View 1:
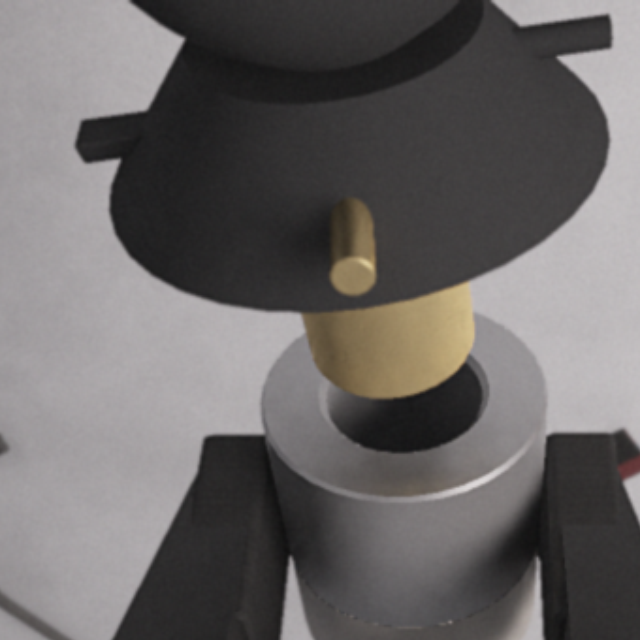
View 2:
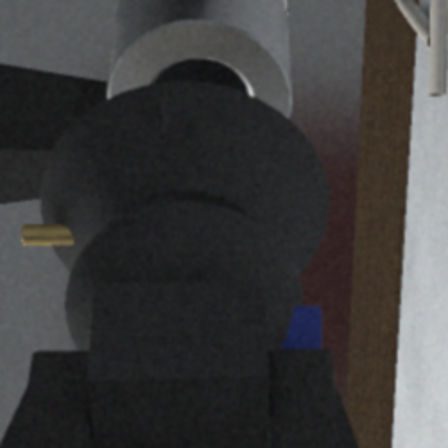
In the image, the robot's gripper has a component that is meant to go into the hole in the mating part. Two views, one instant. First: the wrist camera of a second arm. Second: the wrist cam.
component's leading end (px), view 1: (394, 344)
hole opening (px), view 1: (404, 390)
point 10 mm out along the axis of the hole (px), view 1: (398, 315)
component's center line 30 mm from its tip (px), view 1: (335, 40)
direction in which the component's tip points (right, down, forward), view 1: [0.11, 0.63, 0.77]
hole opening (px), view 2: (200, 104)
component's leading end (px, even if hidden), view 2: (186, 133)
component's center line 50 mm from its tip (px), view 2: (184, 354)
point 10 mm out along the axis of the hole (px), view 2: (198, 144)
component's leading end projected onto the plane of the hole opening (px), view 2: (187, 101)
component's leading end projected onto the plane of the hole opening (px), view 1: (398, 404)
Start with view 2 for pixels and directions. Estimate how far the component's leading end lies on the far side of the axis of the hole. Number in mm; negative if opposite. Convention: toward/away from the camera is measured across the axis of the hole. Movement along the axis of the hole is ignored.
-0.5
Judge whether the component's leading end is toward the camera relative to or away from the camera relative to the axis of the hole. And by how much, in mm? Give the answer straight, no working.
toward, 0.5 mm
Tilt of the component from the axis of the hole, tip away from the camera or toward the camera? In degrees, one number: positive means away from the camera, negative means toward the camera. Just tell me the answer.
5.0
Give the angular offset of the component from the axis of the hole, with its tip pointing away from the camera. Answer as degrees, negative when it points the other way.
5.0
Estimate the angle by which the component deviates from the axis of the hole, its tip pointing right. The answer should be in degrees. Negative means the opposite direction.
-1.2
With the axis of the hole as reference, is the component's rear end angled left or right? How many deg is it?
right, 1.2°
